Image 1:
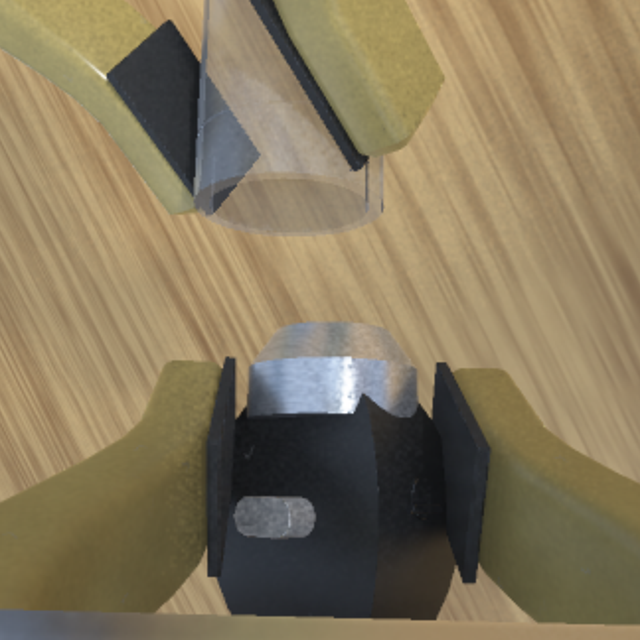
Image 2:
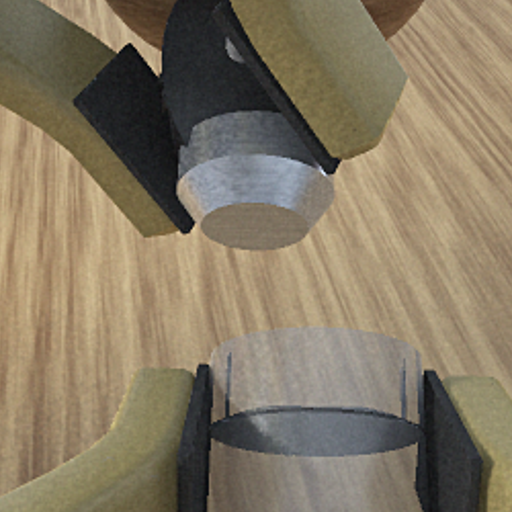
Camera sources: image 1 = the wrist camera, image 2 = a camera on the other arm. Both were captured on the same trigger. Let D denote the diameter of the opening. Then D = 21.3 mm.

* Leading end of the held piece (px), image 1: [333, 332]
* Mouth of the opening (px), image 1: [288, 208]
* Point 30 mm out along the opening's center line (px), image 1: [283, 432]
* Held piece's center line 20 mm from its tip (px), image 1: [330, 497]
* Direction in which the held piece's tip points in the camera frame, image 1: [0.03, -0.98, 0.21]
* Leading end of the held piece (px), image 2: [254, 228]
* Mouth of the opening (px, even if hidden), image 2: [315, 362]
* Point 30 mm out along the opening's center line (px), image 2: [315, 148]
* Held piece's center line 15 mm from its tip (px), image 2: [257, 128]
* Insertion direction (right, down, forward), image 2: [-0.03, 0.92, -0.38]
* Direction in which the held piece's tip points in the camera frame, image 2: [-0.03, 0.92, -0.38]
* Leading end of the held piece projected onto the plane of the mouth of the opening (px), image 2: [250, 361]
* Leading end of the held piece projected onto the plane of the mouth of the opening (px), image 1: [334, 195]
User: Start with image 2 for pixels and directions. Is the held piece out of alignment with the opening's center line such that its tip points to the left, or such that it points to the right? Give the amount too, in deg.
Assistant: 0 deg
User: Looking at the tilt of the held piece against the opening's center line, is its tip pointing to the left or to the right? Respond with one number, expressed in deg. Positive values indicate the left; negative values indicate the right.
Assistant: 0
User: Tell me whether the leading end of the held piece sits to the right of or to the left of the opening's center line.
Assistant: Left
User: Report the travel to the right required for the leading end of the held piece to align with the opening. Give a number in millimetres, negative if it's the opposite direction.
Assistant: 7.8
